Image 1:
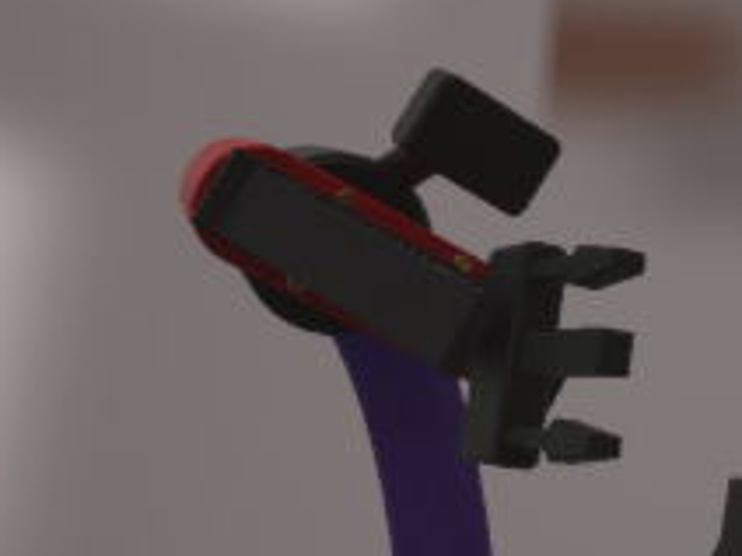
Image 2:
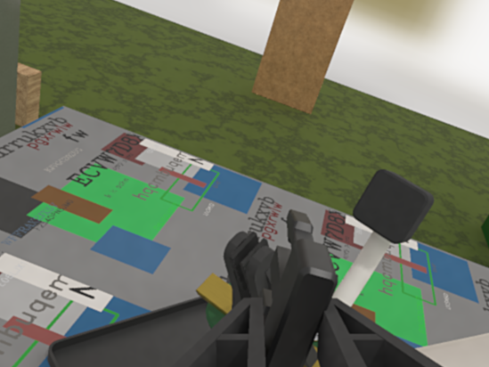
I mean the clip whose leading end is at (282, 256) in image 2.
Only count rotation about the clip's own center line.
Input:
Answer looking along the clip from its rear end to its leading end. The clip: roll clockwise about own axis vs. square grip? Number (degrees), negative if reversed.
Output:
+17
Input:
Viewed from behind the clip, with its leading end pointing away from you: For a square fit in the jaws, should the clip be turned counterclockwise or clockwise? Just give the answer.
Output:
Counterclockwise
